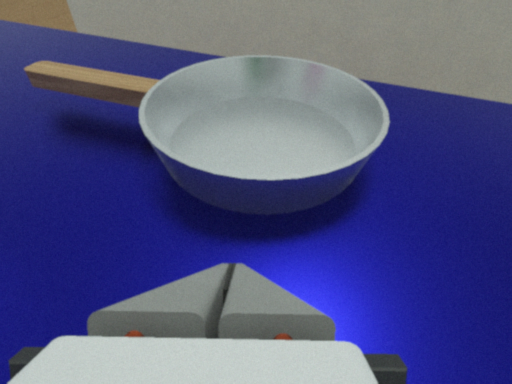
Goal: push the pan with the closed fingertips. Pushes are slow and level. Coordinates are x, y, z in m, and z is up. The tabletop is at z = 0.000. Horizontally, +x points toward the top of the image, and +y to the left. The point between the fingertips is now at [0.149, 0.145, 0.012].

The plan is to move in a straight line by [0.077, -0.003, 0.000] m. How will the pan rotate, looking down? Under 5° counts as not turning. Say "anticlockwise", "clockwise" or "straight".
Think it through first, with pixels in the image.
The push goes from [232, 269] to [244, 166].
In the image, it goes mostly up.
The center of mass is at [251, 129].
The push's line passes through the center of mass.
Pushing up, through the center of mass, slides it with almost no turn.
Answer: straight

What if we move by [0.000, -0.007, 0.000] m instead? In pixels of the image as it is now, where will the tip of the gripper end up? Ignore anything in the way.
[247, 270]

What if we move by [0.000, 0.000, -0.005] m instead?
[233, 275]

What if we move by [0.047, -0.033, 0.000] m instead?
[293, 200]
